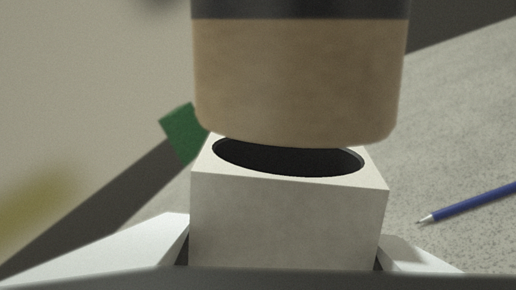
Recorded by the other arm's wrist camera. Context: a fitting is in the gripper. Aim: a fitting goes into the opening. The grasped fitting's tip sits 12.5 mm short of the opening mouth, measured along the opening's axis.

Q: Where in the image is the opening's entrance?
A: (287,152)
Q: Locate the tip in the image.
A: (289,124)
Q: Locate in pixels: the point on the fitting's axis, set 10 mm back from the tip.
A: (291,59)
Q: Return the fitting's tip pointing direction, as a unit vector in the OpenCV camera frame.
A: [0.00, 0.96, 0.30]
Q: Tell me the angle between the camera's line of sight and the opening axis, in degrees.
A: 69
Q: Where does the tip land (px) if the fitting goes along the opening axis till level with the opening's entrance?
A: (281,195)
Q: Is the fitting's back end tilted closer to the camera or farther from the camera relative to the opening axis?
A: farther
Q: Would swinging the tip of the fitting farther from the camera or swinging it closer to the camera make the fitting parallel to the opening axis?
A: farther
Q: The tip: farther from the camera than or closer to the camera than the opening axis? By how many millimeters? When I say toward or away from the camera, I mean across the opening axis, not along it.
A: 20.4 mm closer
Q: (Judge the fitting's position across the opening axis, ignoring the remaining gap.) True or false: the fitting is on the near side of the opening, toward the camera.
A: True
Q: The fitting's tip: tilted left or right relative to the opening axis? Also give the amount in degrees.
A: 5° right
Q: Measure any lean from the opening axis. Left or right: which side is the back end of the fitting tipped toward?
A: Left
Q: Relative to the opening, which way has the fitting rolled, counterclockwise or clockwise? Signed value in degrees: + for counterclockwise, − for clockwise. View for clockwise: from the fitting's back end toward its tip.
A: -20
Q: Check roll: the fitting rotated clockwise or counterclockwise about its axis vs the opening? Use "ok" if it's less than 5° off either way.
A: clockwise
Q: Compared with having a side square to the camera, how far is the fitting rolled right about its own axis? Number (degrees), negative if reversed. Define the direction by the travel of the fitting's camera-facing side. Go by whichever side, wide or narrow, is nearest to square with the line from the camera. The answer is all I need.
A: -18
